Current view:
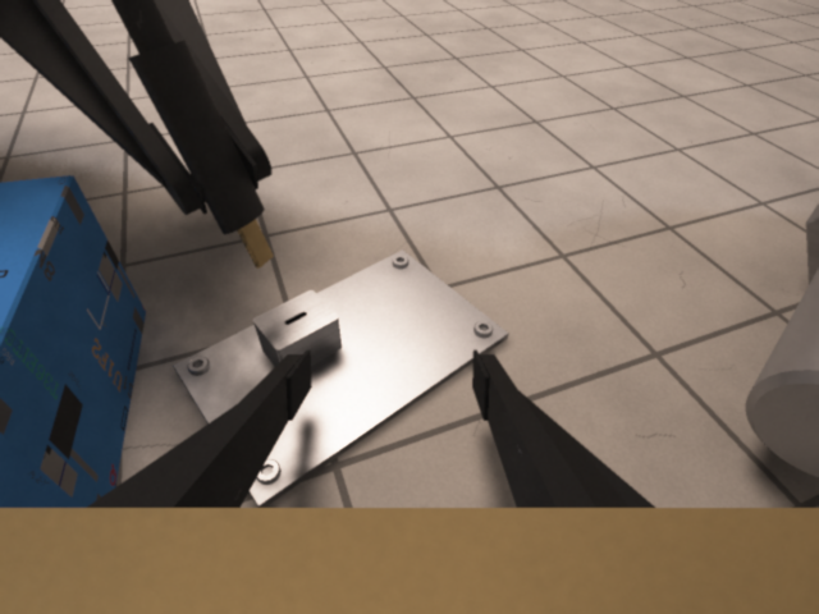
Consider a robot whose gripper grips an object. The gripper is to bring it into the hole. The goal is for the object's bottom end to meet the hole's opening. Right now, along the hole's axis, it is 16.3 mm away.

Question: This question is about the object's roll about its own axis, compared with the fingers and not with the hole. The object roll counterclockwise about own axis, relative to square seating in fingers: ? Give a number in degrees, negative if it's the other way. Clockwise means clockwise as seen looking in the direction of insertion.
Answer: 28
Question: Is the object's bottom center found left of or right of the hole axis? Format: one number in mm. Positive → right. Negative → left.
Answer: -4.2
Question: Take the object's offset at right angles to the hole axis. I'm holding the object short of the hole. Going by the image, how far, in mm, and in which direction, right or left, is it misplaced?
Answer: 4.2 mm, left
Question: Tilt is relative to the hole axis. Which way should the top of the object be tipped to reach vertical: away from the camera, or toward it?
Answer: toward
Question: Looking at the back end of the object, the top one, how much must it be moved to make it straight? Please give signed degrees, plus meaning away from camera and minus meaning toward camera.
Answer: -17°
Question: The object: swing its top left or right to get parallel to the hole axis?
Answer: Right
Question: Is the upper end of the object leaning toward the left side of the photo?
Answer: Yes
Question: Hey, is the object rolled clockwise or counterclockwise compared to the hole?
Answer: Counterclockwise
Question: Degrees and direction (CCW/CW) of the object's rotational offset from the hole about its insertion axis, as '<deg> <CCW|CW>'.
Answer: 28 CCW
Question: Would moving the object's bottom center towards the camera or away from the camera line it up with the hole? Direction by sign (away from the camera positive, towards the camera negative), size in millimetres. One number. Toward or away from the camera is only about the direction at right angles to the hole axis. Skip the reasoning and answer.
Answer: -5.7
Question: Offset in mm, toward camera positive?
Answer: -5.7 mm
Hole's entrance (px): (295, 318)
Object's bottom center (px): (265, 261)
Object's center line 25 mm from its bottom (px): (217, 167)
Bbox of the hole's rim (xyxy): [284, 311, 306, 324]
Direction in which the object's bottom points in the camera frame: [0.27, 0.80, 0.53]
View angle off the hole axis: 45 degrees
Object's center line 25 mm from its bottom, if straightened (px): (242, 172)
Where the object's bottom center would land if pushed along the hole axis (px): (276, 307)
